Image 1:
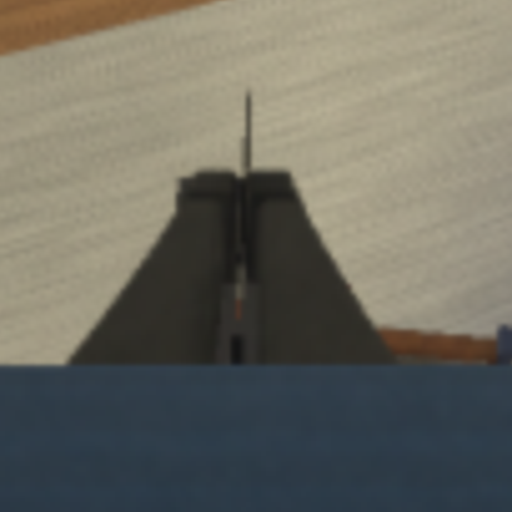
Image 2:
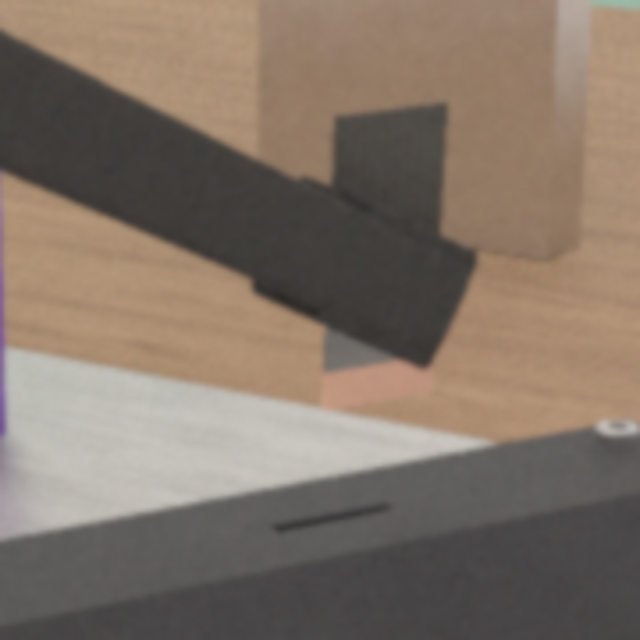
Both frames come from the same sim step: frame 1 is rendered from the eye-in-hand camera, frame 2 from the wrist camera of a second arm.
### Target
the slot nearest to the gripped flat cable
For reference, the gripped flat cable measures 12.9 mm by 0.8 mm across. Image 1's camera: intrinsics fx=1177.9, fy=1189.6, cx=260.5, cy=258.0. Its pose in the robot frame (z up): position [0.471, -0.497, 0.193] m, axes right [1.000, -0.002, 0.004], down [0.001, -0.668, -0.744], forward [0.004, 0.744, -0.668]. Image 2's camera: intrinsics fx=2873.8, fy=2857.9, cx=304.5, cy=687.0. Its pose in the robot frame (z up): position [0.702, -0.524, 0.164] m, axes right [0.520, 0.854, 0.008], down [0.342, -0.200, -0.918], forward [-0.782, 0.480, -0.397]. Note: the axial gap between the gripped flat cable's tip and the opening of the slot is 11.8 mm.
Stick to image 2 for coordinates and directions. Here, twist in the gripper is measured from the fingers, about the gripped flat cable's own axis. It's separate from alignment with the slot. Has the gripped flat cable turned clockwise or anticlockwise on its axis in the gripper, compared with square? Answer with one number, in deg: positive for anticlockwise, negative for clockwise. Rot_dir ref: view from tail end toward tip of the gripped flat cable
0.0

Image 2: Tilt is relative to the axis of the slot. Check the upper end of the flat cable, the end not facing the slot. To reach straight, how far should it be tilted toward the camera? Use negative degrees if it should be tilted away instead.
-2.8°

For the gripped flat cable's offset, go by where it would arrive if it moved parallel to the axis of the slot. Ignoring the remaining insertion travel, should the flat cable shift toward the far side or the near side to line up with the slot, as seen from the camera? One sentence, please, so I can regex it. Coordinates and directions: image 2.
It should shift toward the near side.

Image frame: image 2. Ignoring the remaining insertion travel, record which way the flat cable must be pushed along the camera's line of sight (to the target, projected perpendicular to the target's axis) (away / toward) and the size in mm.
Toward, 2.4 mm

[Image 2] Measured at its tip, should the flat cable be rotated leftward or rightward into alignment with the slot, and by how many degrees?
Rightward, 1.6°

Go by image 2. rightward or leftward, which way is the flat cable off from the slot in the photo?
rightward

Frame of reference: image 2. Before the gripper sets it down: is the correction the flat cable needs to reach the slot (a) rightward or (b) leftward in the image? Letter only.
b
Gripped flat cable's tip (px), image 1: [238, 287]
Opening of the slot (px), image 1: [236, 369]
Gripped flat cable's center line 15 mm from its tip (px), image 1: [243, 207]
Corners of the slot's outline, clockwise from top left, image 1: [232, 335], [242, 336], [241, 403], [230, 403]
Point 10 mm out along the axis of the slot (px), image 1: [236, 321]
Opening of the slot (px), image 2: [333, 517]
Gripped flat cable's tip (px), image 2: [377, 399]
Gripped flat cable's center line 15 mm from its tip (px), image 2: [384, 258]
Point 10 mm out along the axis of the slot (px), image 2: [334, 424]
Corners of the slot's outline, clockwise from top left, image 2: [272, 526], [385, 503], [393, 507], [280, 530]
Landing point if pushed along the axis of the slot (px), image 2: [375, 509]
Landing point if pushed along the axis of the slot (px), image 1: [239, 344]
